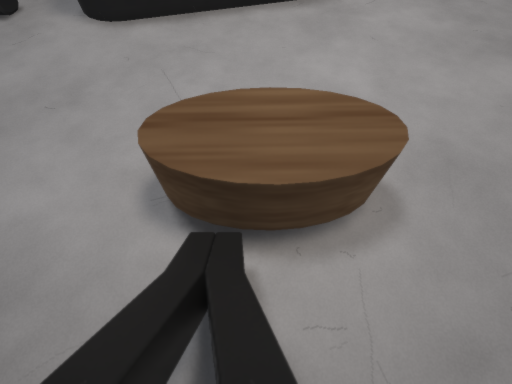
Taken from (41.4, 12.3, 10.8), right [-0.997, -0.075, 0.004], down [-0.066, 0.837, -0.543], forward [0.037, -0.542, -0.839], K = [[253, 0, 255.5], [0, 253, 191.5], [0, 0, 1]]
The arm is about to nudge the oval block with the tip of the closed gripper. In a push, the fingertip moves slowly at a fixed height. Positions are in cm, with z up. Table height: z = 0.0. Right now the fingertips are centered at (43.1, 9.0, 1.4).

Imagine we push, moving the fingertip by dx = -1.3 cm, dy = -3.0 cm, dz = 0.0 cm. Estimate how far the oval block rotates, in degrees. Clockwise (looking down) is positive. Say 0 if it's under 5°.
0

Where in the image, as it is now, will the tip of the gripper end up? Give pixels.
(256, 188)

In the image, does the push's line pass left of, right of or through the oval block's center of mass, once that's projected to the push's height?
Through it
